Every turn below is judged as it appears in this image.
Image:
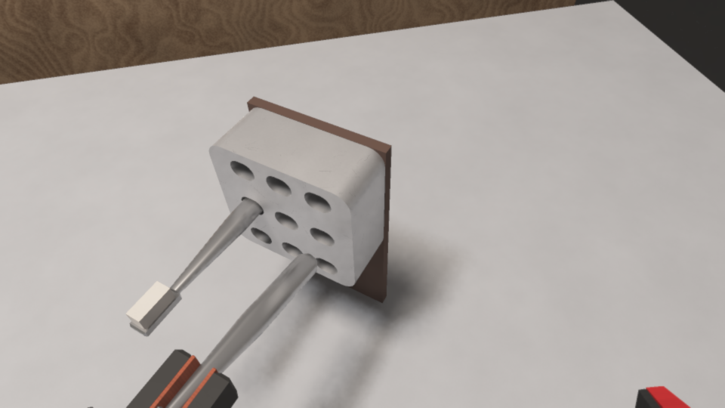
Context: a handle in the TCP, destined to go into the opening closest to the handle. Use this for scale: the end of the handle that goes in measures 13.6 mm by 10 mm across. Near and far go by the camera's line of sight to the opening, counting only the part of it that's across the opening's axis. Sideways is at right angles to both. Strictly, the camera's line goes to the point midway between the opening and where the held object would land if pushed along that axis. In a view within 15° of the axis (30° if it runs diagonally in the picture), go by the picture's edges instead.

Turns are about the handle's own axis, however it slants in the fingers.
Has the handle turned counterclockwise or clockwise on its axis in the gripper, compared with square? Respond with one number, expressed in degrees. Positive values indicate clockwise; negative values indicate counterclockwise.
25
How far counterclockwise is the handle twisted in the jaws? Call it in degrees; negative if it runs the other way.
-25
